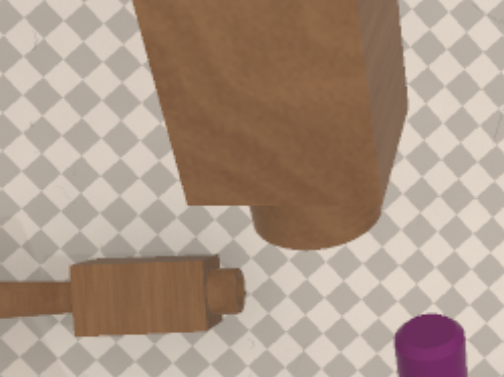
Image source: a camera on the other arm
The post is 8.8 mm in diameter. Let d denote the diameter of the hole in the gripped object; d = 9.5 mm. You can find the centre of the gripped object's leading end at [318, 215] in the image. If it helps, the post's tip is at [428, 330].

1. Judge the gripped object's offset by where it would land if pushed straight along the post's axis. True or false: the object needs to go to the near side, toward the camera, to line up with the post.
True

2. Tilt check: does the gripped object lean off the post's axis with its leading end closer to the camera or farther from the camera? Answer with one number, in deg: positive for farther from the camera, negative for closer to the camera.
0

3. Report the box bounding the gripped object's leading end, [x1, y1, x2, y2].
[254, 183, 382, 251]

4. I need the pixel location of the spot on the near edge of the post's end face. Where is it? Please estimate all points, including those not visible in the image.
[432, 347]

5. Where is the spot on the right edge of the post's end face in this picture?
[455, 326]

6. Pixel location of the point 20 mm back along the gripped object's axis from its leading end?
[291, 58]

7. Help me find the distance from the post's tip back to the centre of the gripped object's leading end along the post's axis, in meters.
0.014 m

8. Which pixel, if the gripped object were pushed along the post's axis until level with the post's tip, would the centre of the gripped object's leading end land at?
[333, 305]
